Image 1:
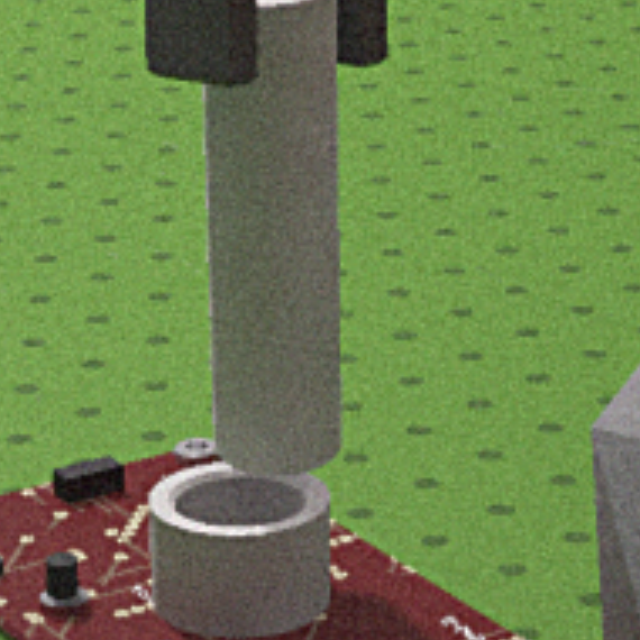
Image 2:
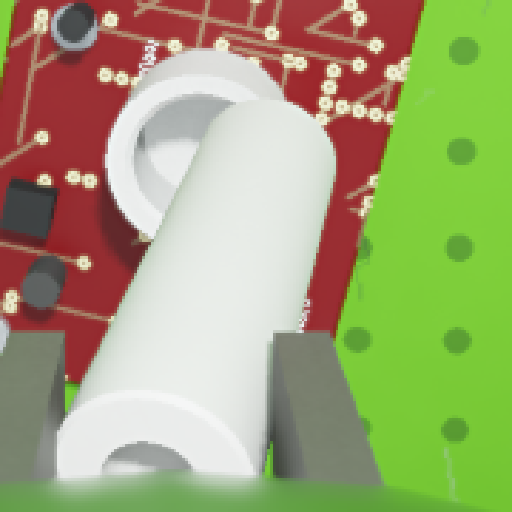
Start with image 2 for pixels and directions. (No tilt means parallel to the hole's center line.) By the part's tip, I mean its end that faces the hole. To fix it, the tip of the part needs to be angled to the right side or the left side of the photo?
It needs to be angled to the left side.
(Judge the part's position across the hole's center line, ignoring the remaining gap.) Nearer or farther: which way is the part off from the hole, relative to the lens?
Nearer
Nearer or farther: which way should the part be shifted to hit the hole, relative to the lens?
Farther
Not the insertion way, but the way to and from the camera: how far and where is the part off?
3.6 mm too close to the camera
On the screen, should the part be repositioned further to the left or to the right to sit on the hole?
It should be repositioned further to the left.
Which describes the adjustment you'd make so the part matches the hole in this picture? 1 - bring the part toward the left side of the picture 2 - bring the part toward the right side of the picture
1
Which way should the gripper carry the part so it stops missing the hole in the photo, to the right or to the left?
It should carry it to the left.
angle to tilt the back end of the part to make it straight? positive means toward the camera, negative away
+6°
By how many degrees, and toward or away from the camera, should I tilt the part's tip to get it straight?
6 degrees, away from the camera.
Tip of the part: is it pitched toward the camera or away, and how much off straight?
Toward, 6°
